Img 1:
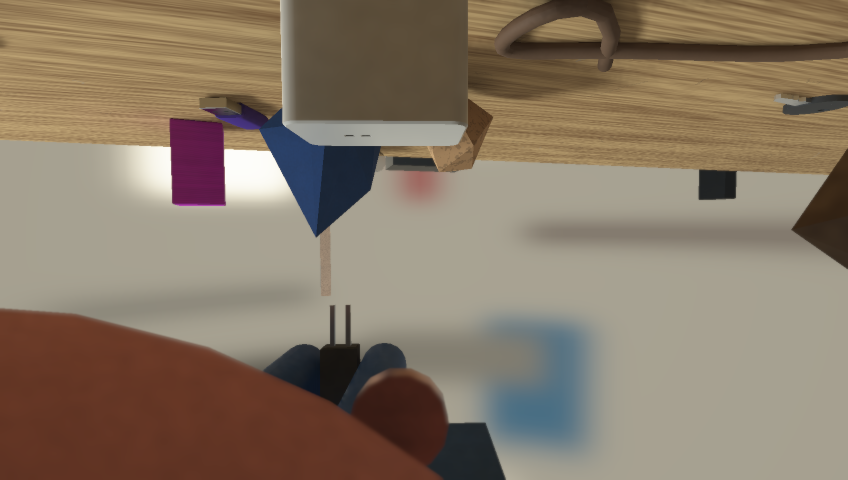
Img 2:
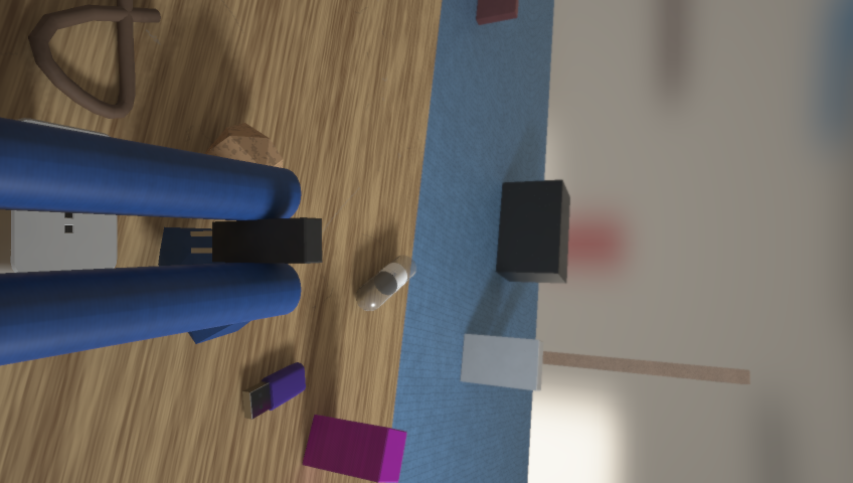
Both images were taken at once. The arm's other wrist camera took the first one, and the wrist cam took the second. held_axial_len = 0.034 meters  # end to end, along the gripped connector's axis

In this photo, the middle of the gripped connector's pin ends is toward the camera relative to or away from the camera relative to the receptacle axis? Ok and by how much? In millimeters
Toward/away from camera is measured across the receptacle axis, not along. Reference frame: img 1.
4.2 mm away
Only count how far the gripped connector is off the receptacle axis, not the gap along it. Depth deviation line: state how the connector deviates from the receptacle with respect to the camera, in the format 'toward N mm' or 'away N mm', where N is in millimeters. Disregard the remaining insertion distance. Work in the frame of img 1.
away 4.2 mm
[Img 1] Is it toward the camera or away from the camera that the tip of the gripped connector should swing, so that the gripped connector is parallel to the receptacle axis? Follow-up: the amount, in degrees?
6.0 degrees toward
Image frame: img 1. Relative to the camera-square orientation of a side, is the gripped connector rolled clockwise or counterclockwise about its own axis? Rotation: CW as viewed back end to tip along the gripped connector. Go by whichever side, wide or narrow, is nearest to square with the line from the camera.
counterclockwise
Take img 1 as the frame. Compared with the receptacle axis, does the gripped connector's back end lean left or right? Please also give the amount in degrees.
0.4 degrees left
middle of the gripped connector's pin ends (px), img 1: [340, 304]
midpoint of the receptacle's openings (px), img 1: [357, 136]
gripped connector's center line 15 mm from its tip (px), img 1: [340, 372]
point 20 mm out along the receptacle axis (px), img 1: [358, 230]
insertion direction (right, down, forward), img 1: [0.00, -1.00, -0.05]
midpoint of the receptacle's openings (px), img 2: [69, 221]
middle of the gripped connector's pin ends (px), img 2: [193, 242]
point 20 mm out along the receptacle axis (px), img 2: [124, 220]
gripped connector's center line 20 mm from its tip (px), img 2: [258, 241]
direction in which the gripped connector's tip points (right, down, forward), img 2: [-0.86, 0.01, 0.51]
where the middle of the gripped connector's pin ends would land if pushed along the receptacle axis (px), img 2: [84, 242]
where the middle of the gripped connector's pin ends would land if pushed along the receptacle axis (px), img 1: [337, 139]
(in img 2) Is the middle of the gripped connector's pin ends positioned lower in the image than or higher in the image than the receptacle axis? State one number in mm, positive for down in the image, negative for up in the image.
5.0
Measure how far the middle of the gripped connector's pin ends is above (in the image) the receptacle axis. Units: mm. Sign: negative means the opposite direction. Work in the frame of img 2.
-5.0
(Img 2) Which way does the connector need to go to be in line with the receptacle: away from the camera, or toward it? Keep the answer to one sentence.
It needs to go toward the camera.
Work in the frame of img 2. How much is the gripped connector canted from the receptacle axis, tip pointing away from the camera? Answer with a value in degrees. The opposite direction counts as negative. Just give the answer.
6.0
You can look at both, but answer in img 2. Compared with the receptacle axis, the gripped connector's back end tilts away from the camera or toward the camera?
toward
